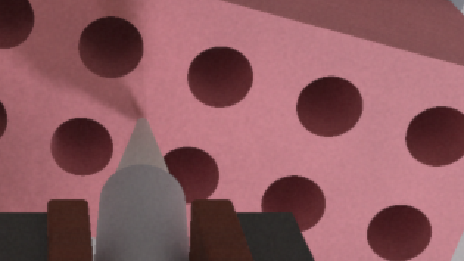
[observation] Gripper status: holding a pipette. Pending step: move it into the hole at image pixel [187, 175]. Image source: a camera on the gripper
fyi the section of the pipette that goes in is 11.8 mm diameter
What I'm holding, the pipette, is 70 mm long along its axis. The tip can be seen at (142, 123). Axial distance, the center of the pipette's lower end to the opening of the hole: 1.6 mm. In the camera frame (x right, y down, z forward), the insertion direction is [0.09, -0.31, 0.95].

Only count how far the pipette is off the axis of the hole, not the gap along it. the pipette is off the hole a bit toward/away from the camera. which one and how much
toward, 12 mm

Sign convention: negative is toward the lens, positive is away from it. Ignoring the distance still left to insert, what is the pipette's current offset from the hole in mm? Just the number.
-12

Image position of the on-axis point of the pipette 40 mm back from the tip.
(142, 223)

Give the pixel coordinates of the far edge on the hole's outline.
(188, 204)

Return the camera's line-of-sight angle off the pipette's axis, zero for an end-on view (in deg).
23°

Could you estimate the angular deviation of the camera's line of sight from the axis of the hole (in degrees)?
26°

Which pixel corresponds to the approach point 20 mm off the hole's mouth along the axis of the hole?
(191, 224)

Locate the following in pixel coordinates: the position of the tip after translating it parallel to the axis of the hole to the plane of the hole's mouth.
(142, 120)

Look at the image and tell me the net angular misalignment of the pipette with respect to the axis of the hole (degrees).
0°
